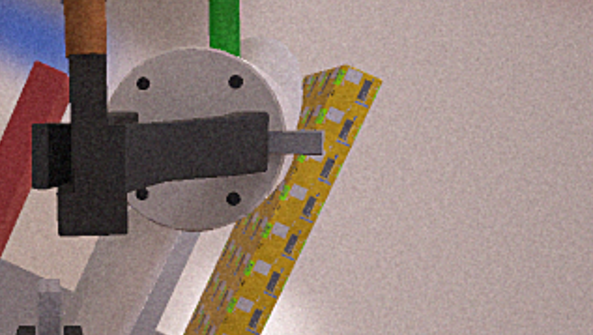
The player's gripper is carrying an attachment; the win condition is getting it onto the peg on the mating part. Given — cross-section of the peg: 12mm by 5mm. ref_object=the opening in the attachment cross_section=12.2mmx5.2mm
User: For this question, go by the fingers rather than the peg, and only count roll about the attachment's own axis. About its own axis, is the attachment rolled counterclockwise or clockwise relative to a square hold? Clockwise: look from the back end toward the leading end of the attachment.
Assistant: Counterclockwise
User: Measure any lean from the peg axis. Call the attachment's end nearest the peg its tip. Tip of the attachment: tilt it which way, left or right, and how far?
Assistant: 2° to the left
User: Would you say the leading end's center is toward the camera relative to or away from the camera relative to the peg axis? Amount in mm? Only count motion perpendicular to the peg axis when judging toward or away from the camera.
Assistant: 1.8 mm away
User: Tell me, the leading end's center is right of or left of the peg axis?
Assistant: Right
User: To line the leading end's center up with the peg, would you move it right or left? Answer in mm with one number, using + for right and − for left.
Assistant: -9.6
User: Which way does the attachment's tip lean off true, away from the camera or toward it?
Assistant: Away
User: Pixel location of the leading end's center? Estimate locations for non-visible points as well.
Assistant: (91, 225)
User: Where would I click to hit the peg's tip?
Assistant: (49, 285)
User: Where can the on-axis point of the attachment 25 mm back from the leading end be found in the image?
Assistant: (87, 118)
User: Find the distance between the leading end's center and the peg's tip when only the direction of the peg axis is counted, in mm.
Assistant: 13.6
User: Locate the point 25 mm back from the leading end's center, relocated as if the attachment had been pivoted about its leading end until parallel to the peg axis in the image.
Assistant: (91, 118)
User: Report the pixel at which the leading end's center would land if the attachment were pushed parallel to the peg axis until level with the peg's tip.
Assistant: (90, 283)
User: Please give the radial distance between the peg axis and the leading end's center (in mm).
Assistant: 9.8
